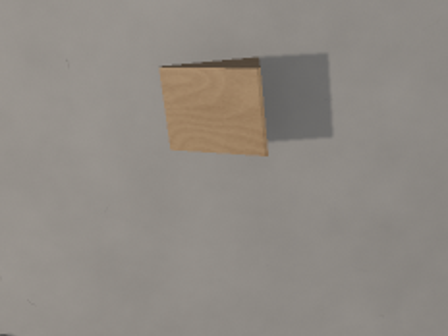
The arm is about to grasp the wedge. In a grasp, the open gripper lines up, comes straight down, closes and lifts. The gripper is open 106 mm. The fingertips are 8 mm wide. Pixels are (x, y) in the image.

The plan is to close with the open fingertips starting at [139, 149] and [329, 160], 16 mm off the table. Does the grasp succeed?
No
